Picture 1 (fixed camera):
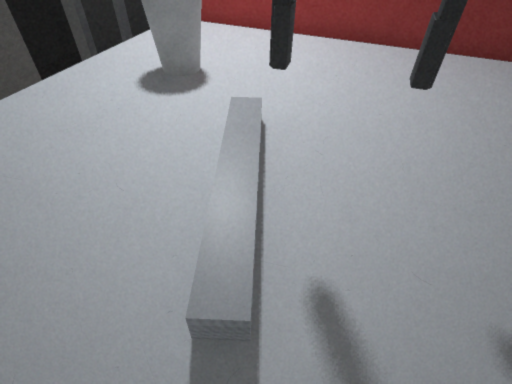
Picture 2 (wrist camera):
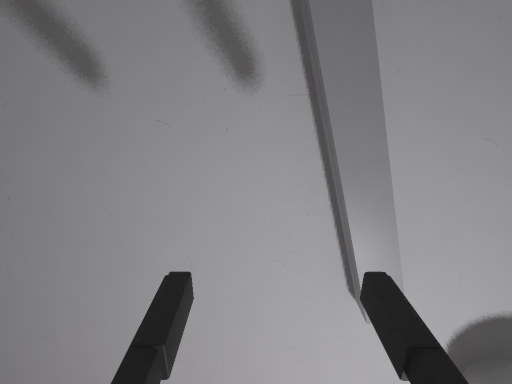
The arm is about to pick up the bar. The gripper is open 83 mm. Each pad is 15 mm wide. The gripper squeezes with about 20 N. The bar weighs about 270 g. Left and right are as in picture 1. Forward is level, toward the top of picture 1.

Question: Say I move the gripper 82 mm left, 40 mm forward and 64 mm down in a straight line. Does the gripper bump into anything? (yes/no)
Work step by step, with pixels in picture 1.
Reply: Path of the gripper's tip: (346, 74) to (234, 123)
Height above the table: 117 mm to 53 mm
Nothing is in the way.
Answer: no
